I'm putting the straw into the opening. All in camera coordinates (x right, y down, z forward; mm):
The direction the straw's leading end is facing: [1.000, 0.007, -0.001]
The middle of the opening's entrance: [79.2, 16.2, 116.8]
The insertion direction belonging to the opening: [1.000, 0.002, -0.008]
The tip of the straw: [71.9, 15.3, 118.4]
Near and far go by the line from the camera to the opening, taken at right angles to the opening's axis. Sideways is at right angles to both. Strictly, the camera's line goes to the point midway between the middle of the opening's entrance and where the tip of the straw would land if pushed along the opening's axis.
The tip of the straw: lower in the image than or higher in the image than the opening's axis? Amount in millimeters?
1.1 mm higher
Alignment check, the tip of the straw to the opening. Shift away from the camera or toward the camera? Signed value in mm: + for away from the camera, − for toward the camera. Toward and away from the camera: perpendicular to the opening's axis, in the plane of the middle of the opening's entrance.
-1.3
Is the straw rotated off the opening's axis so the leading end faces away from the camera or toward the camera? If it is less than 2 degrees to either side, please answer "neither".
neither
